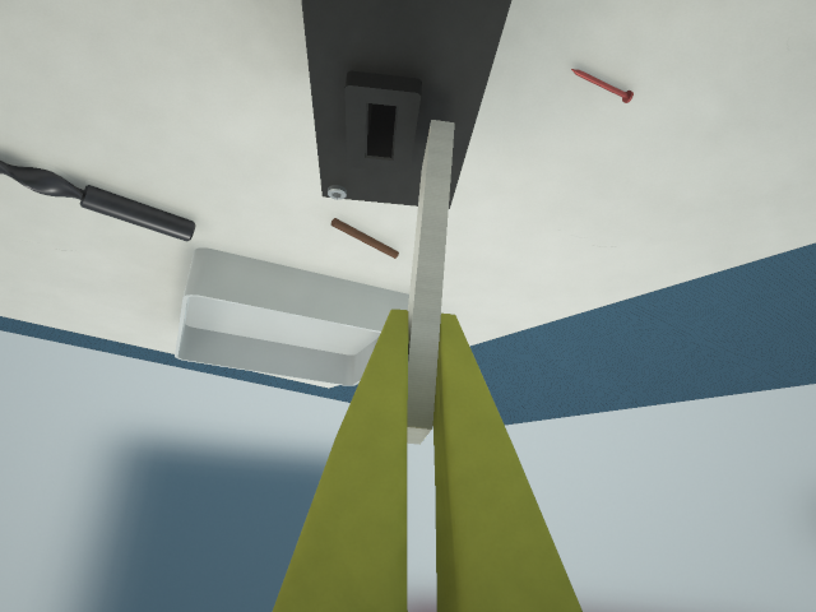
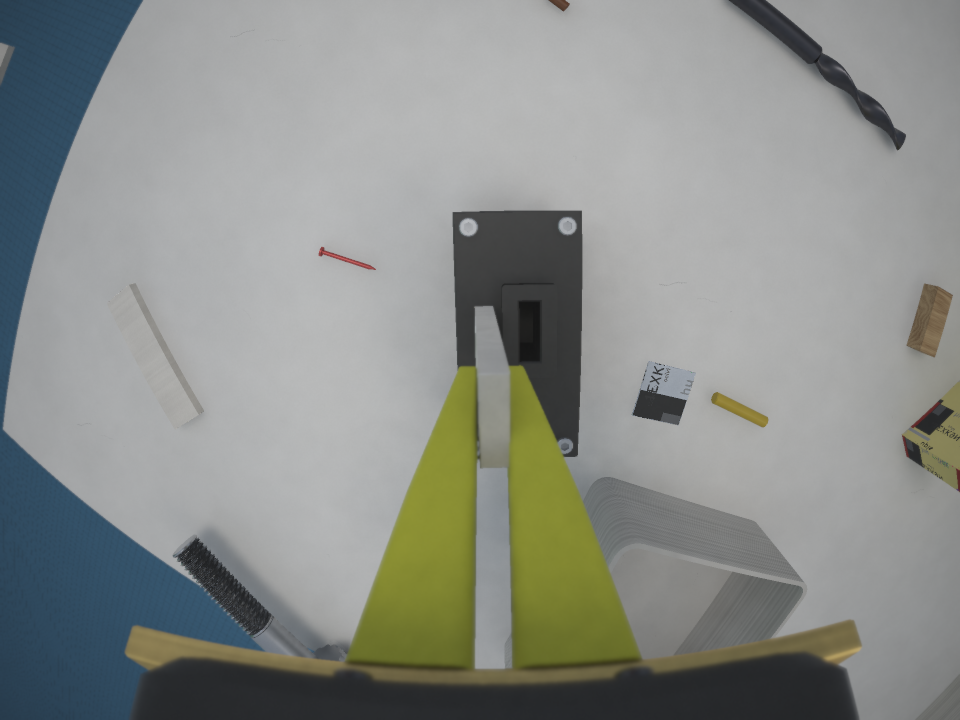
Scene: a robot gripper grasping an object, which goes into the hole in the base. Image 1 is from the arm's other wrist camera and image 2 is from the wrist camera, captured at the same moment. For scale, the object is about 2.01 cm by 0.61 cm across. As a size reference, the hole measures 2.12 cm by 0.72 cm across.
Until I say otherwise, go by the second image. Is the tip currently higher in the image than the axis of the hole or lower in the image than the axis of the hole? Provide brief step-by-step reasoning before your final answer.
Tip at (484, 335), hole at (529, 332)
Gap along the axis ≈ 2.4 mm
Pushed straight in, it lands at (484, 333)
Its miss has a component of 1.9 px toward the bottom of the picture
Scale that way ≈ 2.85 px/mm
Offset = 1.9 / 2.85 = 0.7 mm
=> lower
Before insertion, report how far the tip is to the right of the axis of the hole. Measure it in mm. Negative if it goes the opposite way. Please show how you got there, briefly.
Tip at (484, 335), hole at (529, 332)
Gap along the axis ≈ 2.4 mm
Pushed straight in, it lands at (484, 333)
Its miss has a component of 45.7 px to the left
Scale that way ≈ 2.9 px/mm
Offset = 45.7 / 2.9 = 15.8 mm
=> -15.8
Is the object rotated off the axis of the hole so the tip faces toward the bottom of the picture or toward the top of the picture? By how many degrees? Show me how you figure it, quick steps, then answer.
Tip at (484, 335)
50 mm back along its center line: (489, 379)
If it were straight, that would be at (482, 376)
The difference has a component of 3.2 px toward the bottom of the picture
At about 3.89 px/mm, that's 3.2 / 3.89 = 0.8 mm
Its back end leans asin(0.8 / 50) = 1° that way, so its tip points toward the top of the picture
=> 1 deg up
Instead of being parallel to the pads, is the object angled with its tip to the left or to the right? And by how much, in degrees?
2 deg left
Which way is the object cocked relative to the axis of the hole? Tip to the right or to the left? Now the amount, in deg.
2 deg left
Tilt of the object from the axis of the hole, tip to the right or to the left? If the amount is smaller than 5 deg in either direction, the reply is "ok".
ok
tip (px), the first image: (437, 146)
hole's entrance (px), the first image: (380, 133)
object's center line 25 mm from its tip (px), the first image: (430, 224)
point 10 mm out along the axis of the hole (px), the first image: (377, 164)
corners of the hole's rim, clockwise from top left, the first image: (368, 104), (396, 107), (391, 159), (366, 156)
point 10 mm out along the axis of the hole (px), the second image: (532, 338)
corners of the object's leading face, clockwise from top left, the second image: (474, 306), (492, 305), (493, 363), (475, 363)
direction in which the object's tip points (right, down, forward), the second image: [-0.02, -0.26, 0.96]
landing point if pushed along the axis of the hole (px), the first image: (437, 139)
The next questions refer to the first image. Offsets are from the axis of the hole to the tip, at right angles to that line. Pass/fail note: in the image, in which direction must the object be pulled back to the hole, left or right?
Left
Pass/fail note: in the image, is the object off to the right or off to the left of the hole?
Off to the right
